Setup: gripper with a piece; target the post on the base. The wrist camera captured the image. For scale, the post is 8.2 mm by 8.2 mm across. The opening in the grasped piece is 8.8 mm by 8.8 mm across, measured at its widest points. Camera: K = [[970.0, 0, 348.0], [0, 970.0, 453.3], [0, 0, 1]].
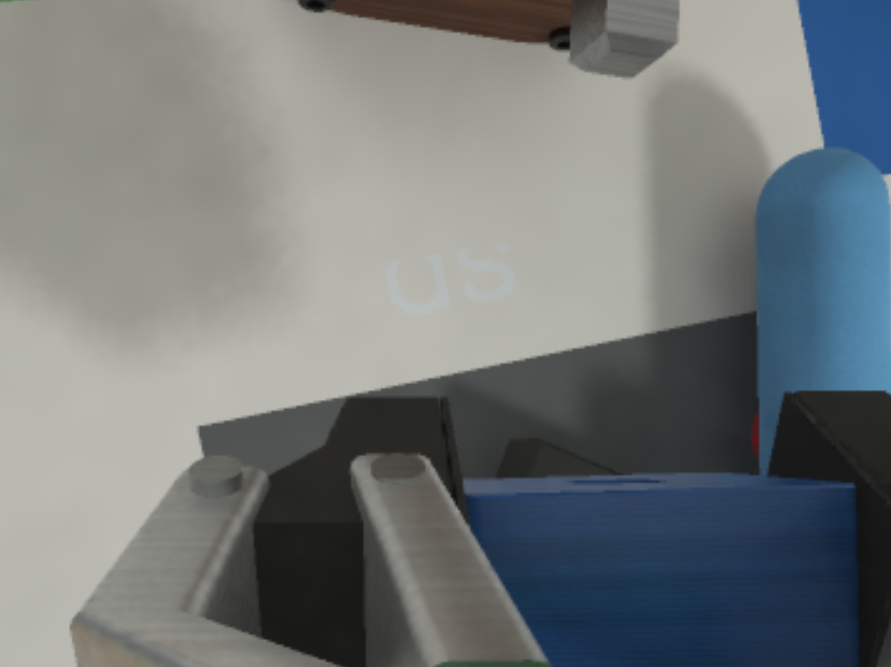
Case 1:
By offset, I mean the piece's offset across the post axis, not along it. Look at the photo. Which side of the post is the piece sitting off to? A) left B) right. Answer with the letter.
B
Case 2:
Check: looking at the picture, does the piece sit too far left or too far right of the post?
Too far right
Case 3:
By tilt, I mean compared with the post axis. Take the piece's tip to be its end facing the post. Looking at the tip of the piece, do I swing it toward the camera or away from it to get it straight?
Away
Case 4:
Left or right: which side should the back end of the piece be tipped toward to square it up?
Left
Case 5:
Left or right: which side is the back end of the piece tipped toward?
Right
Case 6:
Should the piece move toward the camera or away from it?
away
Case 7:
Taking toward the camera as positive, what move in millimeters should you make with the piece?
-2 mm
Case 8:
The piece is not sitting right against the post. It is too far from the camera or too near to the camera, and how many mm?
Too near to the camera, by 2 mm.
